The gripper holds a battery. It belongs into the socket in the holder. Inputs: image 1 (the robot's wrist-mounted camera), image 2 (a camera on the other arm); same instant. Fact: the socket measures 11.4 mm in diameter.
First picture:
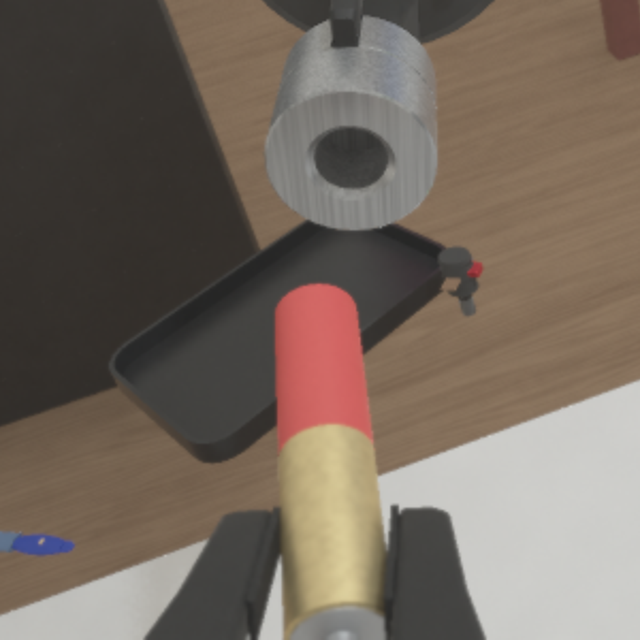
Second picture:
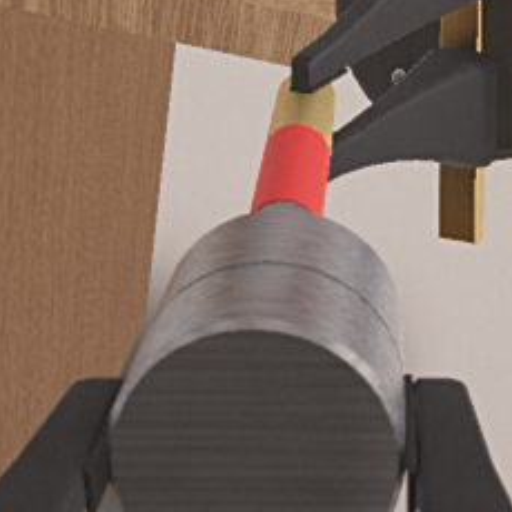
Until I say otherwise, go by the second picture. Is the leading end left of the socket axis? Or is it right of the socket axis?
Left
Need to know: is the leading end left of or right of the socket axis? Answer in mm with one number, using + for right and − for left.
-2.2
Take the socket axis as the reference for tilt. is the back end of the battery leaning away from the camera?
no
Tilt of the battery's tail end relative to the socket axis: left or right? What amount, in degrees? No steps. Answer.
Left, 2 degrees
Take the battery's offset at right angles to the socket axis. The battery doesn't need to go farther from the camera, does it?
No, it doesn't.
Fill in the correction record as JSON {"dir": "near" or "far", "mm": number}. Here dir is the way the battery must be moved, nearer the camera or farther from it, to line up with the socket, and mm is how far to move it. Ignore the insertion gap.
{"dir": "near", "mm": 3.3}
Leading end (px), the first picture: (315, 313)
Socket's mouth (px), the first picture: (350, 163)
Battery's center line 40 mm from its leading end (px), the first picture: (337, 599)
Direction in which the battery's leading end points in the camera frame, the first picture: [-0.15, -0.53, 0.83]
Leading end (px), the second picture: (283, 232)
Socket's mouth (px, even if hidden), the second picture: (282, 320)
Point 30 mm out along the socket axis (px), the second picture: (303, 212)
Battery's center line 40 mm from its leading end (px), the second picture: (304, 106)
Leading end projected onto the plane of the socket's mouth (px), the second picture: (257, 343)
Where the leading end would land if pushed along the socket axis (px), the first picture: (333, 179)
